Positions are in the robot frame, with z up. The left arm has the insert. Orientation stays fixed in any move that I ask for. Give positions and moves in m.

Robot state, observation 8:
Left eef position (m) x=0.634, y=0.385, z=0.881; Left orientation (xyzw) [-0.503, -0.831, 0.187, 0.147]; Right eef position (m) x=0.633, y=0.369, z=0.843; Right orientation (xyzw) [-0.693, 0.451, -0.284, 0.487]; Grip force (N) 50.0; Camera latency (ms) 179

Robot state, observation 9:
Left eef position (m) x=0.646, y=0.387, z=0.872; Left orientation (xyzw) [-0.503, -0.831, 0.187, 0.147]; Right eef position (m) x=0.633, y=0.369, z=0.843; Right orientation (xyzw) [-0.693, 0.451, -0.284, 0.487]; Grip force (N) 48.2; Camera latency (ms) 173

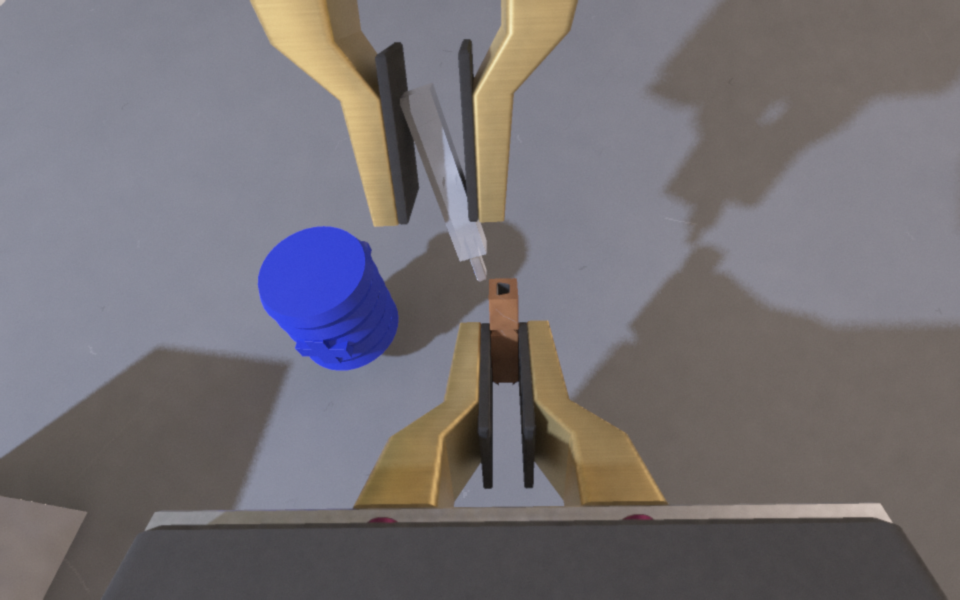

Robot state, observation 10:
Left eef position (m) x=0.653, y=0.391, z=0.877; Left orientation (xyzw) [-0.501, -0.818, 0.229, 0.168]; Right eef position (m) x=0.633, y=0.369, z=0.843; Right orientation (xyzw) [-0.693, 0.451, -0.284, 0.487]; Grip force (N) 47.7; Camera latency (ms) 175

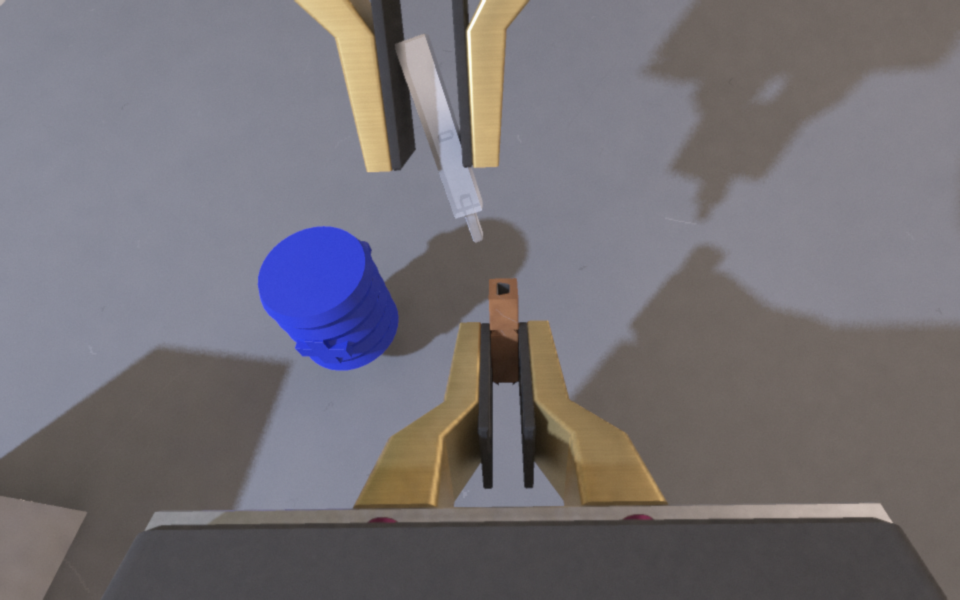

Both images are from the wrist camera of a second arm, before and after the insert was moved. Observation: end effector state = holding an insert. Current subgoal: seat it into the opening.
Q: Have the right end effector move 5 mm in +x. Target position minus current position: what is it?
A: x=0.005, y=0.000, z=0.000
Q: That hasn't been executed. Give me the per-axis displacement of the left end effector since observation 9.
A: x=0.007, y=0.004, z=0.005
